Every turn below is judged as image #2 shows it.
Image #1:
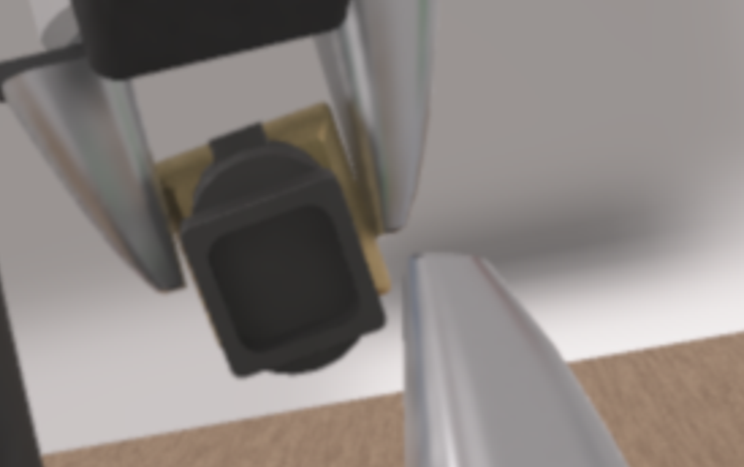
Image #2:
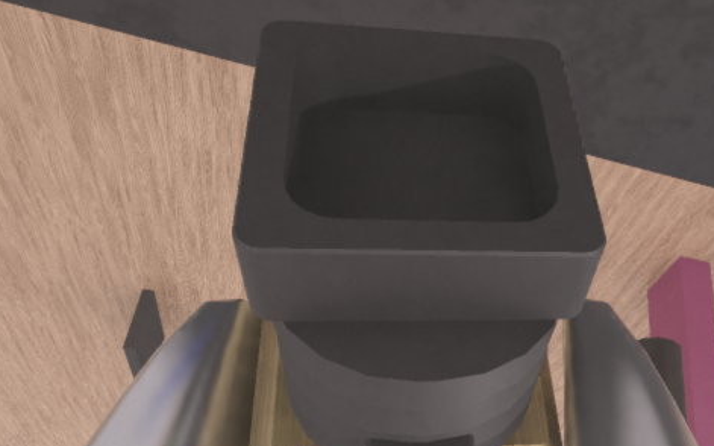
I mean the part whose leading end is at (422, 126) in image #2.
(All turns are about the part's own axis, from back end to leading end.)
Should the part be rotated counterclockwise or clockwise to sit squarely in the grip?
Clockwise
